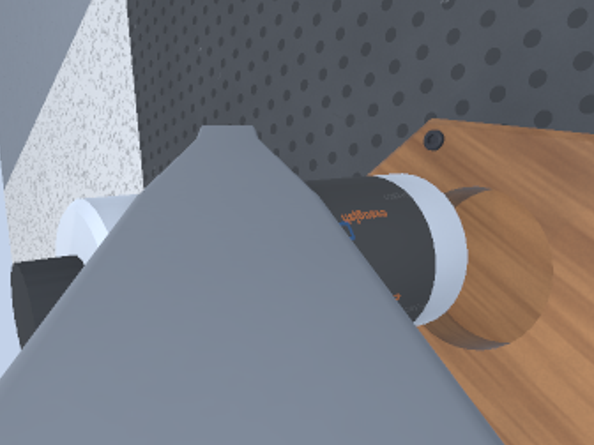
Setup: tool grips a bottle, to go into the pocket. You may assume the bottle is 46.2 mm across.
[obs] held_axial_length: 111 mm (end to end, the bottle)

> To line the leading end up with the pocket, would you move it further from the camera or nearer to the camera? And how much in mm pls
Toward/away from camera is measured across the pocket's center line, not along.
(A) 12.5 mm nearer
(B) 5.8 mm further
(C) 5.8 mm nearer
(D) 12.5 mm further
A

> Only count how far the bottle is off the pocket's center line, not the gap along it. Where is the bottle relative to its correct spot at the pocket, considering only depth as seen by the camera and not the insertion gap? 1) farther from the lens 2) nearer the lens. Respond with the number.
1

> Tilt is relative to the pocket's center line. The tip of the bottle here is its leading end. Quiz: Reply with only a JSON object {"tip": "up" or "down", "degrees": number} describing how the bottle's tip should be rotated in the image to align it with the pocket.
{"tip": "down", "degrees": 5}

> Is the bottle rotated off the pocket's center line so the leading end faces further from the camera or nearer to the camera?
nearer

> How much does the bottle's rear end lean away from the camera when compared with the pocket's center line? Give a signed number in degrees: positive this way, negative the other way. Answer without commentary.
3

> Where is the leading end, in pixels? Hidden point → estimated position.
[403, 249]

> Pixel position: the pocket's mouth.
[466, 268]

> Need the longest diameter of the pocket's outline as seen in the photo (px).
164 px

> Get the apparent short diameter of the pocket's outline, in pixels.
151 px

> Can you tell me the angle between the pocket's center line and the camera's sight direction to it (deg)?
33 deg

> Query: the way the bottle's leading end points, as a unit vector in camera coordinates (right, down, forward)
[0.85, -0.14, 0.50]

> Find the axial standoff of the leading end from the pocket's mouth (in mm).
12.4 mm

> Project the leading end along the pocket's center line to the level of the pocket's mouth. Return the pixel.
[428, 248]

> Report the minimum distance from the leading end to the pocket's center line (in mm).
14.4 mm
